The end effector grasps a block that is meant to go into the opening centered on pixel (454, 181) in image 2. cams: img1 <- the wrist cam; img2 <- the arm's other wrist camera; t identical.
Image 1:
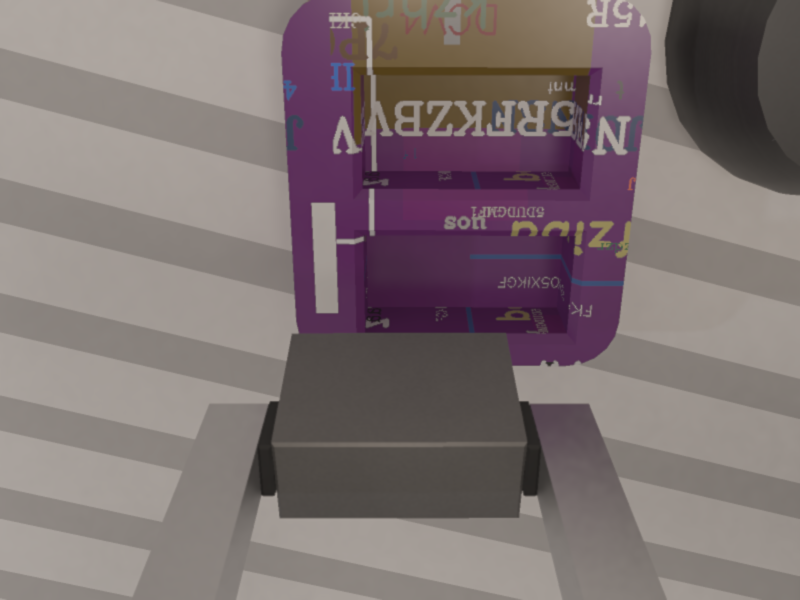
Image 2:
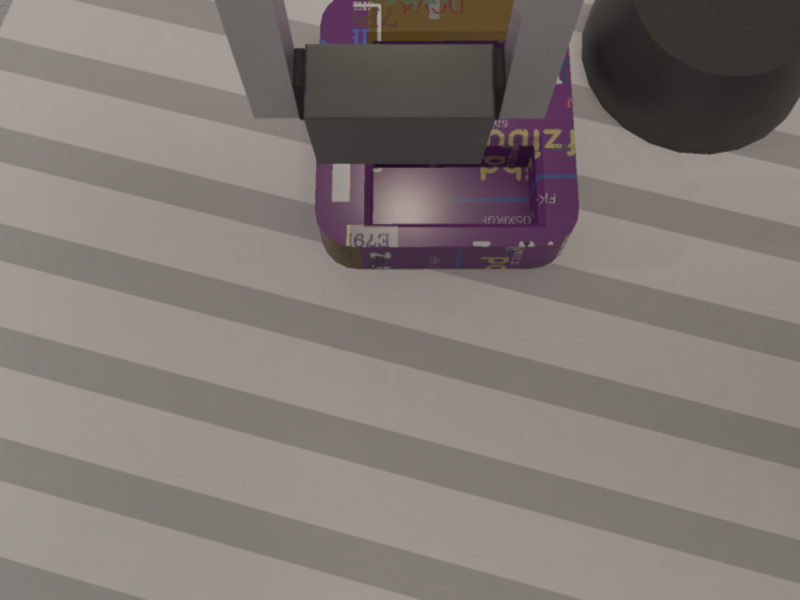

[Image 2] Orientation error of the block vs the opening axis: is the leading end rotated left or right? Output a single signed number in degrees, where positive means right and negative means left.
-1

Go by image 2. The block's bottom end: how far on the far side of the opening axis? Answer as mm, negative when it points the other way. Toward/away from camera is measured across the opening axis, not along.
-3

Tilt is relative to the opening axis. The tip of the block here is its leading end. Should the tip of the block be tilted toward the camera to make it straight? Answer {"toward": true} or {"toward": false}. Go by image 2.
{"toward": true}
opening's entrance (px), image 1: (468,289)
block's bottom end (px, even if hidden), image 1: (398,367)
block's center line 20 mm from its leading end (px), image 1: (399,434)
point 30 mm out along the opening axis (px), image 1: (477,347)
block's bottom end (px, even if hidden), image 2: (399,131)
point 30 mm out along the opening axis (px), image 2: (460,133)
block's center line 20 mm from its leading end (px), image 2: (399,102)
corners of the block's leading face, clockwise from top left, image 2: (320,101), (477,101), (478,162), (319,162)
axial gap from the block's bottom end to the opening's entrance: 35 mm
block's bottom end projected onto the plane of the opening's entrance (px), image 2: (400,187)
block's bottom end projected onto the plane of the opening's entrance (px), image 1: (400,296)
